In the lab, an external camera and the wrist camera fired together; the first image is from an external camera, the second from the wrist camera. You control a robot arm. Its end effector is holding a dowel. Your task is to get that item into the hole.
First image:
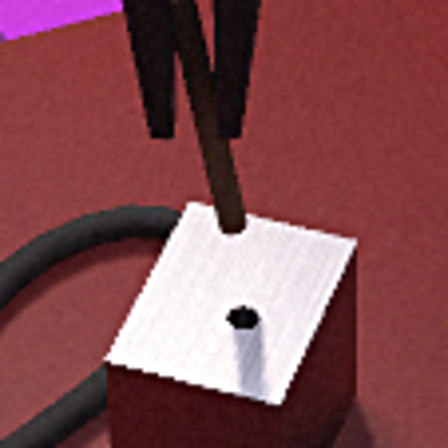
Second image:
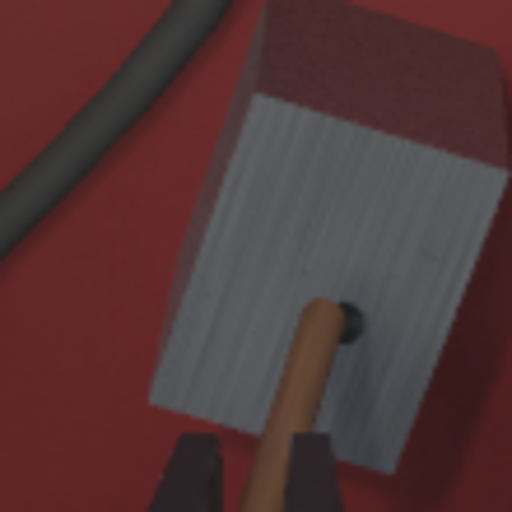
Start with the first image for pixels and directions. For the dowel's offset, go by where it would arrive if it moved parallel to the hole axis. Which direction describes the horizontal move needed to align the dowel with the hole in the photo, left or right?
Right
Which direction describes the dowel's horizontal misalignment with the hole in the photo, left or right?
Left
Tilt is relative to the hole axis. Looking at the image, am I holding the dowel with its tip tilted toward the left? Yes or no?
No
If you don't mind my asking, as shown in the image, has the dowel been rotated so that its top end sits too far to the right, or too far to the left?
Its top end sits 8° too far to the left.
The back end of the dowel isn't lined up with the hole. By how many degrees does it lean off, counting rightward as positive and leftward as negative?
-8°
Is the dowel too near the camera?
No
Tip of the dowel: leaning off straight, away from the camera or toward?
Away
